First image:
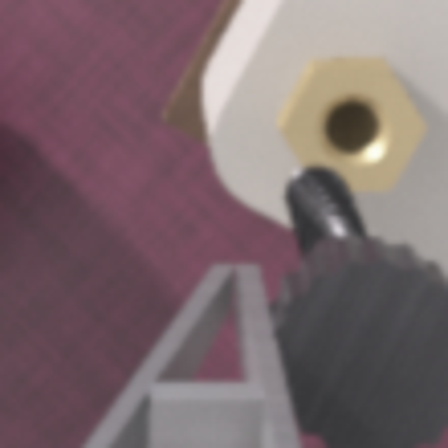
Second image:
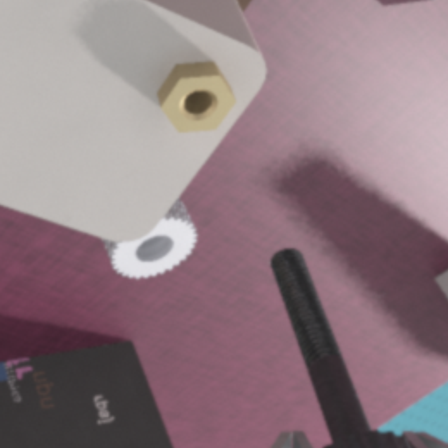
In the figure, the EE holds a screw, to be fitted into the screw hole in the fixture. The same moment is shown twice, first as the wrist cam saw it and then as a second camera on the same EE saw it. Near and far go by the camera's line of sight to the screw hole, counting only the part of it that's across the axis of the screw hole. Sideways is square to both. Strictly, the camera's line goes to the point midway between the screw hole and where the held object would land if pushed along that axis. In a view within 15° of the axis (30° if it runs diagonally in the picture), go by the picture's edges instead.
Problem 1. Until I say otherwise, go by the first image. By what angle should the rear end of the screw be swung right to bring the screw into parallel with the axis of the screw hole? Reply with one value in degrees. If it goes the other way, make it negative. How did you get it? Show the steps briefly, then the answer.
Tip at (317, 195)
30 mm back along its center line: (352, 296)
If it were straight, that would be at (352, 296)
The difference has a component of 0.0 px right
At about 13.43 px/mm, that's 0.0 / 13.43 = 0.0 mm
Its rear end leans asin(0.0 / 30) = 0° that way
So: 0
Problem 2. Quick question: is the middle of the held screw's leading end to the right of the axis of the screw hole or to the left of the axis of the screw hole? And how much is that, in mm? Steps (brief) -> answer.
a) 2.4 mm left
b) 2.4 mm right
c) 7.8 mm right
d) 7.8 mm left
Tip at (317, 195), screw hole at (353, 129)
Gap along the axis ≈ 42.5 mm
Pushed straight in, it lands at (282, 98)
Its miss has a component of 71.1 px left
Scale that way ≈ 9.11 px/mm
Offset = 71.1 / 9.11 = 7.8 mm
So: d
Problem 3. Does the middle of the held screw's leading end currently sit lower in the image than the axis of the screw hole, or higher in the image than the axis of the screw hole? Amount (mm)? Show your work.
Tip at (317, 195), screw hole at (353, 129)
Gap along the axis ≈ 42.5 mm
Pushed straight in, it lands at (282, 98)
Its miss has a component of 29.7 px toward the top of the picture
Scale that way ≈ 8.84 px/mm
Offset = 29.7 / 8.84 = 3.4 mm
So: 3.4 mm higher
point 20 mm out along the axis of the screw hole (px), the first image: (374, 173)
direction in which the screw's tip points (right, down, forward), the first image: [0.09, -0.12, 0.99]
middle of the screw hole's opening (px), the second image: (198, 104)
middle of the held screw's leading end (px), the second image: (286, 259)
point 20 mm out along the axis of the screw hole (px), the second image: (217, 164)
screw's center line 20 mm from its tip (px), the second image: (320, 350)
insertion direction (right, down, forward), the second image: [-0.08, -0.61, 0.79]
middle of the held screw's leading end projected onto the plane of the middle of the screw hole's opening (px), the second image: (233, 116)
